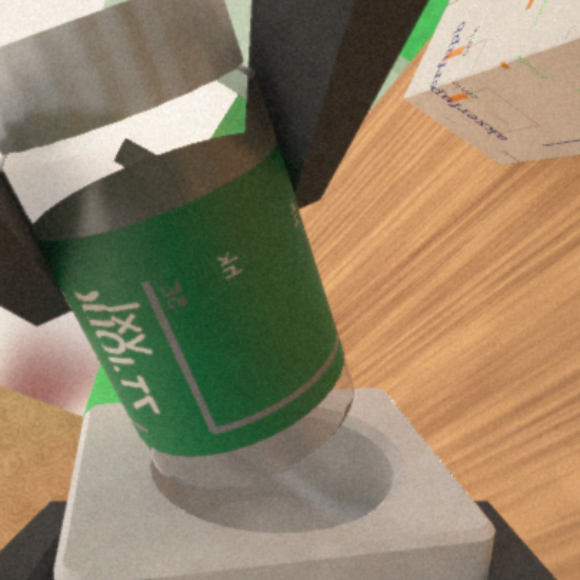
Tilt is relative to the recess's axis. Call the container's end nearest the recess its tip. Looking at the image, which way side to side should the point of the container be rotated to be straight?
Left
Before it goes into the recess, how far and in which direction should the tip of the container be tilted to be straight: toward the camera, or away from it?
9° toward the camera
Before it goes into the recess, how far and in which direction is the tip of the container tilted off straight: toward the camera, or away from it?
9° away from the camera
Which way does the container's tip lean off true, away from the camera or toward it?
Away
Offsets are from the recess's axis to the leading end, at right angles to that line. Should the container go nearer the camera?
No
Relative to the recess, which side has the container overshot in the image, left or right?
Left
